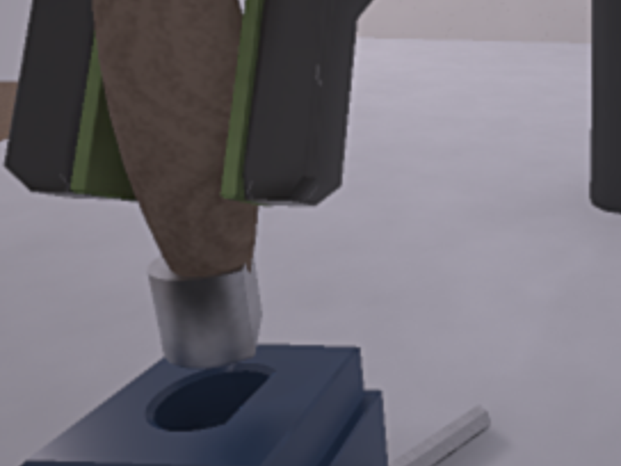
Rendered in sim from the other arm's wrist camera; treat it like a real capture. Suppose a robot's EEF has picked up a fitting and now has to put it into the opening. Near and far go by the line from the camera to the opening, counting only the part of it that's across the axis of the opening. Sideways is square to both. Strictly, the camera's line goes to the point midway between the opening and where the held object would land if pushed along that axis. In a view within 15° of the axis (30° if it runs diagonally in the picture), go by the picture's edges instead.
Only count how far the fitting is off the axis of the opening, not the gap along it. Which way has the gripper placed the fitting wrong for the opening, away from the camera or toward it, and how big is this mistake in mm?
Toward the camera, 1.2 mm.
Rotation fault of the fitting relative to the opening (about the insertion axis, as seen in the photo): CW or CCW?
CCW
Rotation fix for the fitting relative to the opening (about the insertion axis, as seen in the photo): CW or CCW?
CW
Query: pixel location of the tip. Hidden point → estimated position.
(226,342)
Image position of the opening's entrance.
(216,394)
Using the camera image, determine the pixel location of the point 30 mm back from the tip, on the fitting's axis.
(174,24)
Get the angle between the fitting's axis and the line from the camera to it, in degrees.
64 degrees
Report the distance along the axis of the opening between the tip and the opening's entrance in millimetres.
6.0 mm
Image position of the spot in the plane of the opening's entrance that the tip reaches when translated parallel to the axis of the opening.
(235,395)
